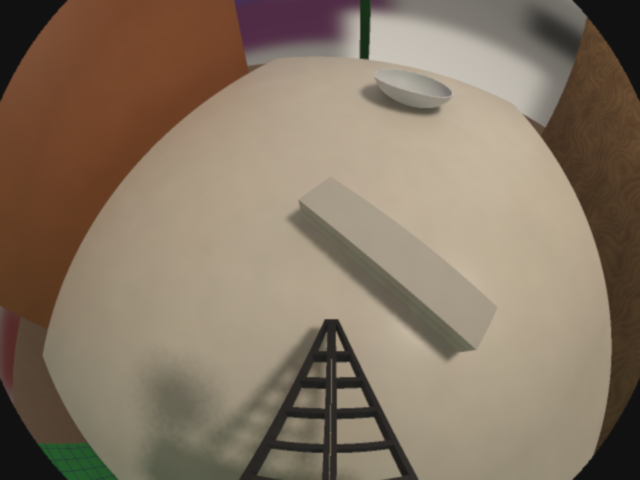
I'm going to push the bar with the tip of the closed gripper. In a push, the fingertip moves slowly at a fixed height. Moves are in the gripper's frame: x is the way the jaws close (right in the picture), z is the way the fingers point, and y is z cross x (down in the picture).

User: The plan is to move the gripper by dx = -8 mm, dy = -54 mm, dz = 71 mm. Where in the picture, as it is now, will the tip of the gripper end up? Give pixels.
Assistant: (319, 199)

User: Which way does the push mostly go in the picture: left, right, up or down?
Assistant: up

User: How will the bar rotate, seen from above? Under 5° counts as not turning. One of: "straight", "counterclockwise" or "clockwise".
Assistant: clockwise

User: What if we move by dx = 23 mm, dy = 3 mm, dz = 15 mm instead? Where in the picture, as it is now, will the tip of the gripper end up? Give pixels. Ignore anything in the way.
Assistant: (369, 309)
